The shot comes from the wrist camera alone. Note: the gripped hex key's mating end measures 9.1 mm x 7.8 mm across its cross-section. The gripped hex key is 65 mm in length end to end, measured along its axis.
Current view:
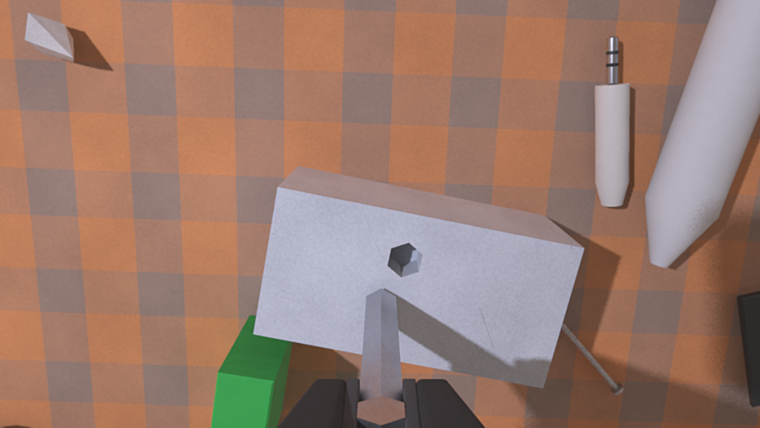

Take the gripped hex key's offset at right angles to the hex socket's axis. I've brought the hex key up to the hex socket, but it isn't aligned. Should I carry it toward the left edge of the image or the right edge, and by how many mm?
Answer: The right edge, 7 mm

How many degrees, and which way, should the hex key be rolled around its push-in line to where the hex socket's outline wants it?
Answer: 11.5° clockwise.

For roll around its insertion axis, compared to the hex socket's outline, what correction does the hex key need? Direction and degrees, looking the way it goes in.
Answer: Clockwise 11.5°

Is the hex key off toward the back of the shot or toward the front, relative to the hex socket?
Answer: Toward the back

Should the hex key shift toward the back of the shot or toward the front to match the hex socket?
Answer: Toward the front
